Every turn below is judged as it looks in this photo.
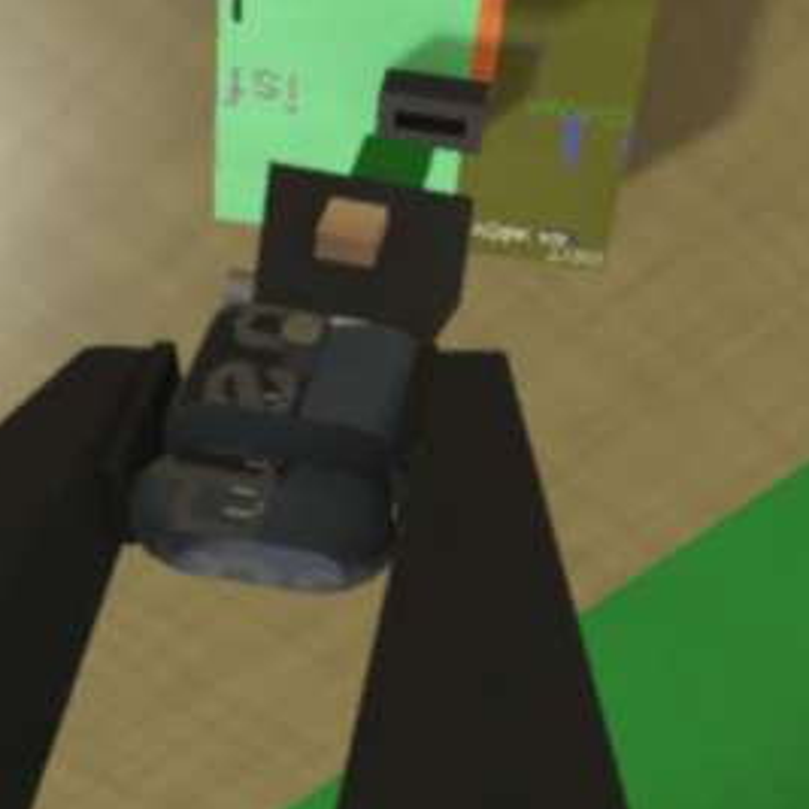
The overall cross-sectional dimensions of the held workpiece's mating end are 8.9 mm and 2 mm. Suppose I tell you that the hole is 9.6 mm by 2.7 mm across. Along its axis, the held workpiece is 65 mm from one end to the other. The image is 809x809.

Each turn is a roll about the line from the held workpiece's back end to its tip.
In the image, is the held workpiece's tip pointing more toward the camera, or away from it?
away
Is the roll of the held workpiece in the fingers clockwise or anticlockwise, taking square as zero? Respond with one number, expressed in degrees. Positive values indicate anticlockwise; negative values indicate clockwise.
-9
